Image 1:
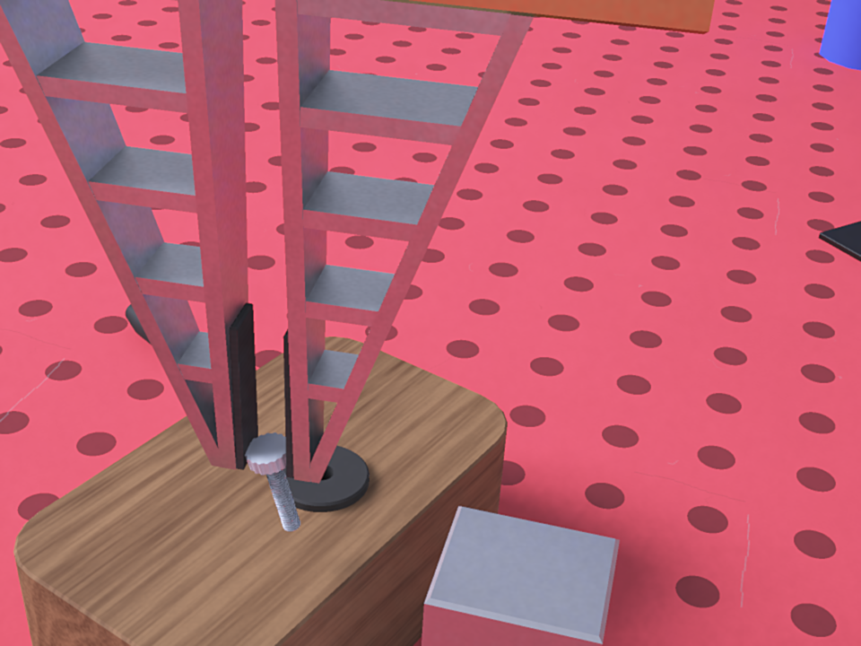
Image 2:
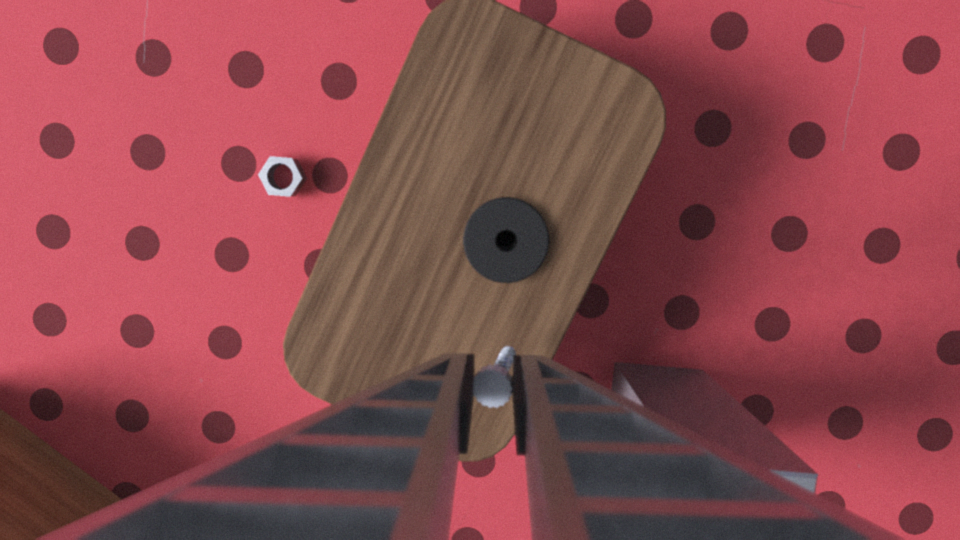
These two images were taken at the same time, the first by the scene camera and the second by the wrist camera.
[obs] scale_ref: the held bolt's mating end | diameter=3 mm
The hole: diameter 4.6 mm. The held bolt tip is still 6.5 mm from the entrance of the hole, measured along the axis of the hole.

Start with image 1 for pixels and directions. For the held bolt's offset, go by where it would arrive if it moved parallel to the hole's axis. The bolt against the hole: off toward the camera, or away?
toward the camera
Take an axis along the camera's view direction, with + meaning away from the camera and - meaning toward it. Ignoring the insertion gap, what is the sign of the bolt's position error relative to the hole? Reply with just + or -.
-
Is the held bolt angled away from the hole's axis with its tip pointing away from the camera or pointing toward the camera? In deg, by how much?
away, 3°
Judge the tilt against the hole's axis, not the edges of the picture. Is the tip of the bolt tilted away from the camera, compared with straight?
Yes
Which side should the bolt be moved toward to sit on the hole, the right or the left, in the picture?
right
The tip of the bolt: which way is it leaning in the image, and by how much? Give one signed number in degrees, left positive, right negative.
-12°
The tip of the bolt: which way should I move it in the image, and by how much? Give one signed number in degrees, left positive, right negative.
12°
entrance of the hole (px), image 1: [321, 472]
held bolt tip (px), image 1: [292, 525]
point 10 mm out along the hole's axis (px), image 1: [321, 429]
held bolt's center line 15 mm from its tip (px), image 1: [271, 460]
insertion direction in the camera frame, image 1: [-0.05, 0.84, 0.53]
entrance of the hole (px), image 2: [506, 240]
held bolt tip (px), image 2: [508, 353]
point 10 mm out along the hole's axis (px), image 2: [506, 245]
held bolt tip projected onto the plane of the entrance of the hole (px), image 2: [508, 345]
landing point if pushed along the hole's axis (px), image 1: [292, 554]
